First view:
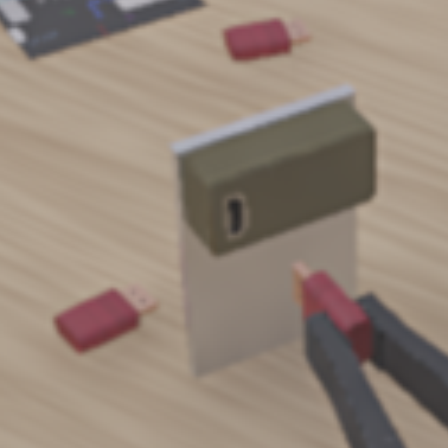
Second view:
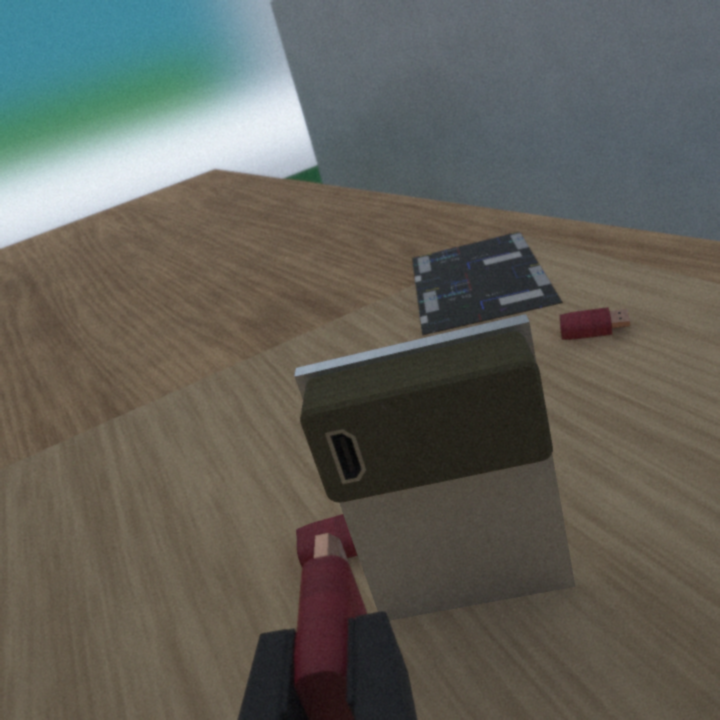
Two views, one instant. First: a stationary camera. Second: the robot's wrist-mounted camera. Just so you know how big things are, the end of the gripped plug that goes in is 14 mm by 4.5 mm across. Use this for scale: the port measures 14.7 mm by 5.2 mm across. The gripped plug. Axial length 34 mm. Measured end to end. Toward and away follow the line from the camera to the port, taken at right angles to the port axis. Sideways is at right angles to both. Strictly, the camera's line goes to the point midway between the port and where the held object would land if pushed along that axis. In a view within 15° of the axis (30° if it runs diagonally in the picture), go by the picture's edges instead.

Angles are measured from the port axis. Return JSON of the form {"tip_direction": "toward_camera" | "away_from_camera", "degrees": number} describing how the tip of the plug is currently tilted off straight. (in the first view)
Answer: {"tip_direction": "toward_camera", "degrees": 1.6}
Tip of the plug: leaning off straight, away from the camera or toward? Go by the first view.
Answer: Toward
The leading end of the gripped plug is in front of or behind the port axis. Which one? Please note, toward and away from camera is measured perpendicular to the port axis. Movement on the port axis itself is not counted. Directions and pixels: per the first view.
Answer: in front
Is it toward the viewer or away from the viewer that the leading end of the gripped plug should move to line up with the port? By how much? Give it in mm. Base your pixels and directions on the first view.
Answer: 3.6 mm away
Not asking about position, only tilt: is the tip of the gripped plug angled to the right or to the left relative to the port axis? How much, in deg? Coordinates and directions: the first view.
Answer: 0.5° left
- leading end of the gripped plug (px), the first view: x=299, y=279
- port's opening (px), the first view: x=236, y=215
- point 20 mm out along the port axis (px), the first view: x=266, y=250
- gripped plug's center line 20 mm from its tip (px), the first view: x=333, y=317
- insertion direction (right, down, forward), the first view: [-0.51, -0.58, 0.63]
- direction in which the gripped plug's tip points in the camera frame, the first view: [-0.53, -0.59, 0.61]
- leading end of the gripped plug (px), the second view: x=335, y=557
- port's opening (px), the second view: x=347, y=456
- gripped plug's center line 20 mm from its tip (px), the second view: x=333, y=636
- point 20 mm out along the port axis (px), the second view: x=344, y=505
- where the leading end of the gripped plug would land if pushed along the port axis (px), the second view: x=342, y=443
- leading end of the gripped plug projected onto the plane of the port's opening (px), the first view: x=235, y=205
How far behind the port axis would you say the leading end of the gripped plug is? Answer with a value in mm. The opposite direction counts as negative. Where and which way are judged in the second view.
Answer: -3.8
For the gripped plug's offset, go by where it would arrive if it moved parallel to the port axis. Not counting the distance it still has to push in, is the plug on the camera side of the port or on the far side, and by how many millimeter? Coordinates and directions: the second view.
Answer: On the camera side, 3.8 mm.
